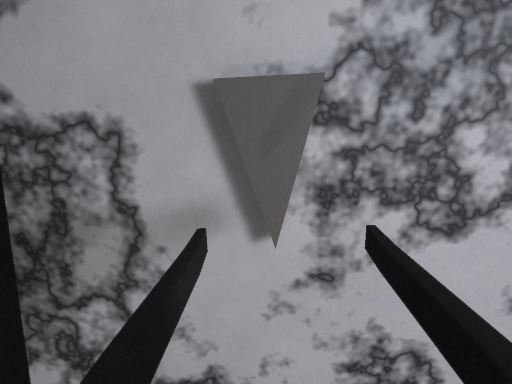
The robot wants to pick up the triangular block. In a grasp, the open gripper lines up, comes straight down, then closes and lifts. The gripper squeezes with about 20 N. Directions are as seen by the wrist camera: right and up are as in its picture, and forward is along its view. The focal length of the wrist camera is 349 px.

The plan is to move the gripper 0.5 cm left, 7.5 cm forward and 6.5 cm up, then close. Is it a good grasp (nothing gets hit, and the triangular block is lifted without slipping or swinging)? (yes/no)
yes

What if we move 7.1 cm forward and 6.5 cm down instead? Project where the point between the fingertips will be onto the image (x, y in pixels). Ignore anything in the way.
(277, 318)

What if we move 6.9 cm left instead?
(146, 238)

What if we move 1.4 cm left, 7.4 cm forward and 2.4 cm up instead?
(256, 190)

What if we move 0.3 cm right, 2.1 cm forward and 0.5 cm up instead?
(288, 225)

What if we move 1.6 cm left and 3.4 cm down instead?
(253, 307)

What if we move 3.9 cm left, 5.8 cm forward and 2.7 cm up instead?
(219, 185)

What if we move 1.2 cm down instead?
(285, 263)

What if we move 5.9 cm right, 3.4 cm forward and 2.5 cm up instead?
(380, 188)
